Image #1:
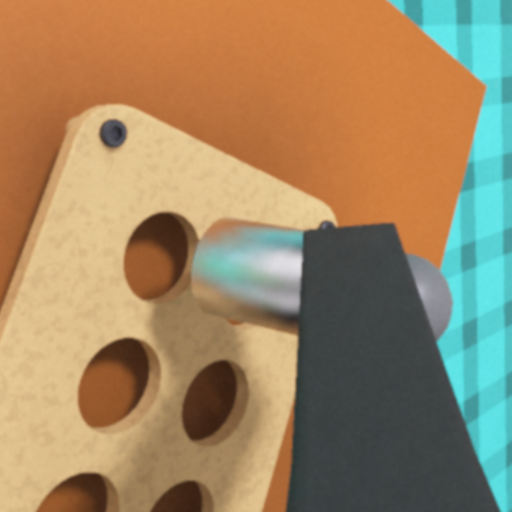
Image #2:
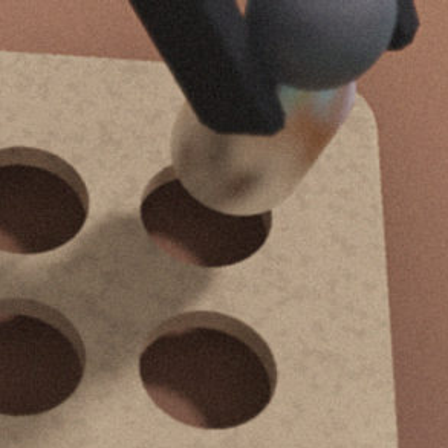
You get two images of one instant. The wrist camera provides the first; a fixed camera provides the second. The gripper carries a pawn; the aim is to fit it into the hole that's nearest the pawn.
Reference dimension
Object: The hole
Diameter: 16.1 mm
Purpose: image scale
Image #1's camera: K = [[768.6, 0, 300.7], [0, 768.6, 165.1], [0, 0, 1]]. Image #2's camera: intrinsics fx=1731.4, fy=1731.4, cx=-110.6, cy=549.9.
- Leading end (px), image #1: (219, 264)
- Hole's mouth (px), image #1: (163, 257)
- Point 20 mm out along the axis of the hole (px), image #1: (239, 276)
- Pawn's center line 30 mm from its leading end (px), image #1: (389, 300)
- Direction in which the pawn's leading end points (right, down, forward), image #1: [-0.86, -0.11, 0.49]
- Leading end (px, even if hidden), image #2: (237, 151)
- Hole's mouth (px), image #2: (206, 212)
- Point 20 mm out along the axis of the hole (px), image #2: (240, 103)
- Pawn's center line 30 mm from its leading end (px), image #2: (313, 25)
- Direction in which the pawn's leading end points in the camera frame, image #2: [-0.05, 0.18, 0.98]
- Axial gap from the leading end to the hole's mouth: 13.3 mm
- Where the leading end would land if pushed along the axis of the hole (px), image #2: (215, 220)
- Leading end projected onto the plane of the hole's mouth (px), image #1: (170, 253)
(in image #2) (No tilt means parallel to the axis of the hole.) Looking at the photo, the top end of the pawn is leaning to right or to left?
right
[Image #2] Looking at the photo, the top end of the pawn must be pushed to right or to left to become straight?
left
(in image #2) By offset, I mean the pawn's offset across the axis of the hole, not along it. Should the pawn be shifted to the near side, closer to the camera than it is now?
No
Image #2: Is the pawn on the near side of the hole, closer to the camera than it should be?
Yes
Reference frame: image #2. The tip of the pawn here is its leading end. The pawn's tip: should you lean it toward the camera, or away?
toward
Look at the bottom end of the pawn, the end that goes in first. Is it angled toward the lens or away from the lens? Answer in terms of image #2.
away
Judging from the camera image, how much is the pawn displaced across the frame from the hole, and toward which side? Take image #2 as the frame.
1.4 mm toward the right
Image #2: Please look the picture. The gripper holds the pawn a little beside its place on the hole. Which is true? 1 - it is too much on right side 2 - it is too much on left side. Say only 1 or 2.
1
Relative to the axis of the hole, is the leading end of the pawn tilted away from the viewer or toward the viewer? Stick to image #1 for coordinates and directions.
Toward
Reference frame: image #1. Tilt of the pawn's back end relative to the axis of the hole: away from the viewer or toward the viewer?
Away
